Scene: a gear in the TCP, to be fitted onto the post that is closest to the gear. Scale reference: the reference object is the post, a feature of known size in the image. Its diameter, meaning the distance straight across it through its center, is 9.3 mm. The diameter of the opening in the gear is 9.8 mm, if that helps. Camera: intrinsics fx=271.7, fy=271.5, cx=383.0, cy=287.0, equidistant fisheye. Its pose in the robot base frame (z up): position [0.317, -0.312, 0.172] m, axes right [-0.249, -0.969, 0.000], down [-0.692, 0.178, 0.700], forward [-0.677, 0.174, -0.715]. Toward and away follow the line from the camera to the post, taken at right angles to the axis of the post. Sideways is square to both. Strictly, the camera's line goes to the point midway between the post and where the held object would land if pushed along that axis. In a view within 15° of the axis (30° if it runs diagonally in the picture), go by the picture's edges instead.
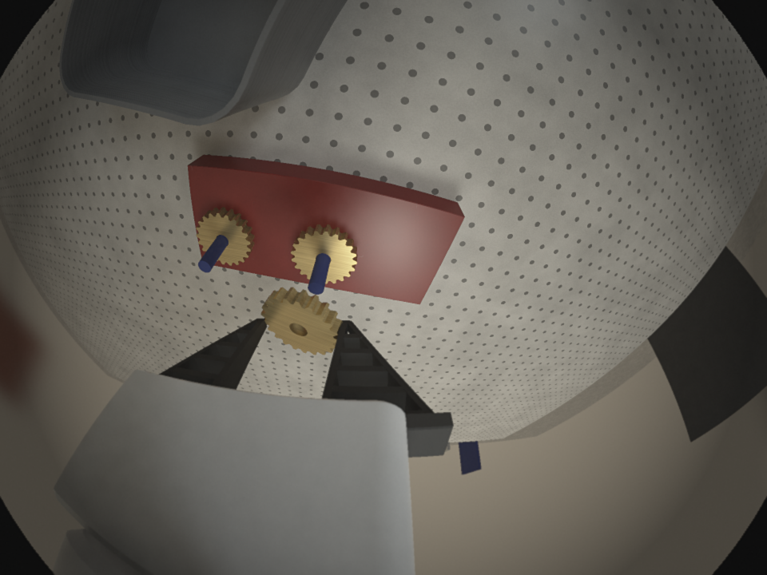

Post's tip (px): (315, 288)
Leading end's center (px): (304, 318)
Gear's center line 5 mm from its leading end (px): (300, 325)
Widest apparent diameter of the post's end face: 17 px
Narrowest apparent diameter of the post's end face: 11 px
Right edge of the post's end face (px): (323, 290)
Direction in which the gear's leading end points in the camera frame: [0.21, -0.66, 0.72]
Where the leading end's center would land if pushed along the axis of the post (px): (311, 288)
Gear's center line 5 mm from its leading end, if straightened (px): (302, 325)
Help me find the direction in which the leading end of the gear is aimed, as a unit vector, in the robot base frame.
[-0.08, -0.19, -0.98]
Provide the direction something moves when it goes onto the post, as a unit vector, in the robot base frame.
[0.00, 0.00, -1.00]
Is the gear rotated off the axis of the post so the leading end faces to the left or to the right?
Right
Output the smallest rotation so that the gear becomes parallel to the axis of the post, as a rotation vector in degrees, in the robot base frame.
[11, -5, 0]
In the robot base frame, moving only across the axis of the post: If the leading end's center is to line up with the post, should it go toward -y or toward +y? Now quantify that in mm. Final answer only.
-y, 2 mm
